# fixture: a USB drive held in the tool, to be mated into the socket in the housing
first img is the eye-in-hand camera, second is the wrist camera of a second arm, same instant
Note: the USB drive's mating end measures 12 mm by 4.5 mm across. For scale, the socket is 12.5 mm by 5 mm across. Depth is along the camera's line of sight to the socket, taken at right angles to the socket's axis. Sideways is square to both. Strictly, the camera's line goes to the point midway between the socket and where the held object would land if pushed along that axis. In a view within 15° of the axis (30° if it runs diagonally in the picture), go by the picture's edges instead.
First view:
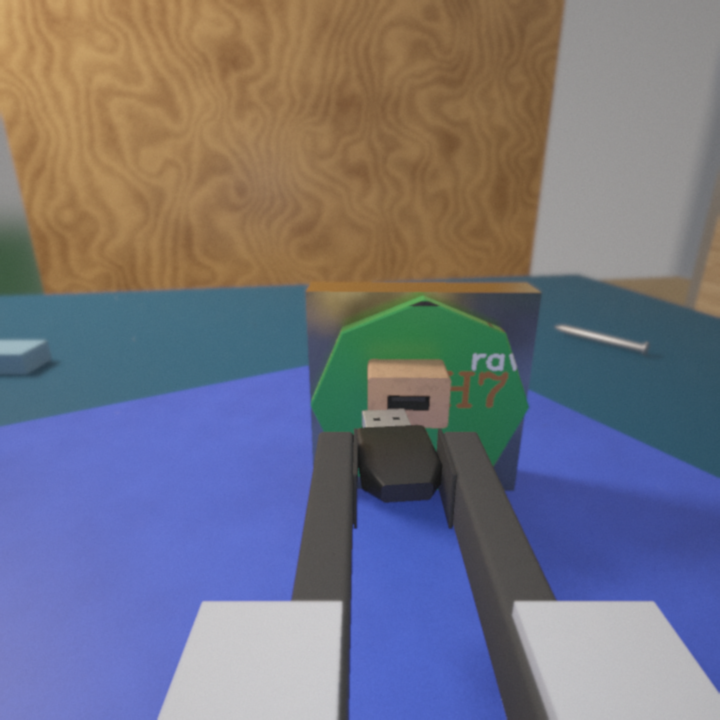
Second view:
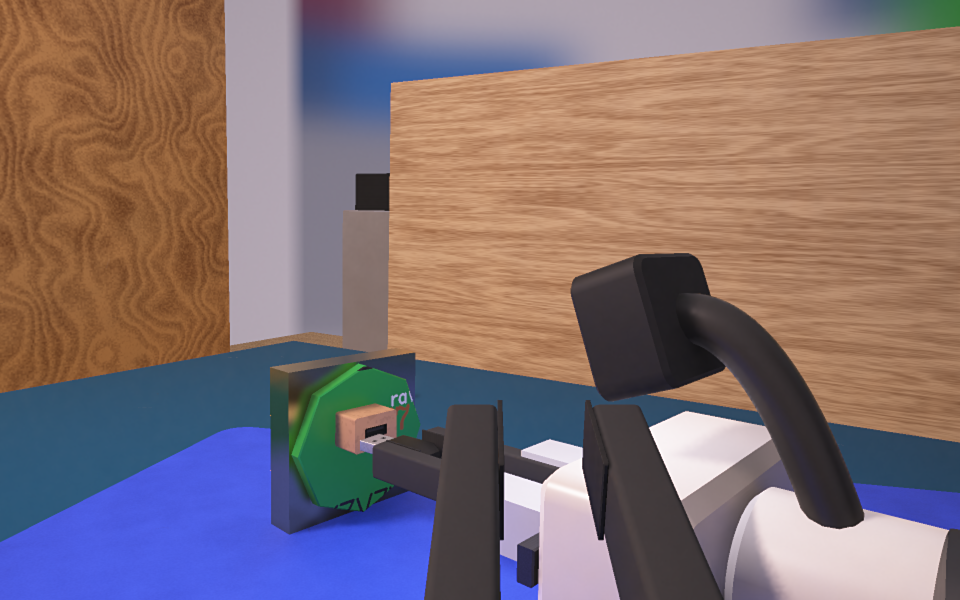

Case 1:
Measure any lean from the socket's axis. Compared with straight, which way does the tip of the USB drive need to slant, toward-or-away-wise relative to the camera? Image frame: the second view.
Away from the camera
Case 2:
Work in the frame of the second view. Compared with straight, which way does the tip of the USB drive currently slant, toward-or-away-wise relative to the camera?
Toward the camera
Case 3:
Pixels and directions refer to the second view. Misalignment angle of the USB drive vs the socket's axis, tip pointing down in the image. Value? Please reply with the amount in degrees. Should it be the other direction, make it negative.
4
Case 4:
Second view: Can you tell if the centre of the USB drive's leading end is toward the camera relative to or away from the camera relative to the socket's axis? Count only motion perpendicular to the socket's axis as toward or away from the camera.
Toward
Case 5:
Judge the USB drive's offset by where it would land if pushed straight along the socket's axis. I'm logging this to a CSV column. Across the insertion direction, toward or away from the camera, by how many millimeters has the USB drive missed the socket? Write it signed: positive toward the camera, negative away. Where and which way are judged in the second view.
5.6
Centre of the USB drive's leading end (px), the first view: (383, 416)
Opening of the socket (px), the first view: (408, 403)
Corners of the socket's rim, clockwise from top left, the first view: (387, 395), (430, 395), (429, 410), (386, 410)
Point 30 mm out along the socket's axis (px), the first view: (418, 460)
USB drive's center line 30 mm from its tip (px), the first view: (402, 478)
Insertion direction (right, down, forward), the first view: [0.02, -0.36, 0.93]
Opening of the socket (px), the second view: (376, 431)
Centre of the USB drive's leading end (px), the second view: (369, 441)
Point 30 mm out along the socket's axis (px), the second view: (421, 447)
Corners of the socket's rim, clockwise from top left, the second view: (365, 429), (387, 423), (387, 433), (365, 439)
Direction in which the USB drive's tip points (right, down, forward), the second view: [-0.82, -0.08, 0.56]
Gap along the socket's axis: 4.7 mm
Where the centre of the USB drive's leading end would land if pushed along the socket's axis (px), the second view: (363, 439)
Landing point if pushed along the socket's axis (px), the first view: (382, 409)
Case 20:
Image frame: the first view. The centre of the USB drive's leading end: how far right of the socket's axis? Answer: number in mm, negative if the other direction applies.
-7.6
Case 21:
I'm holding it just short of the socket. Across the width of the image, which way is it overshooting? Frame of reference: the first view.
To the left.
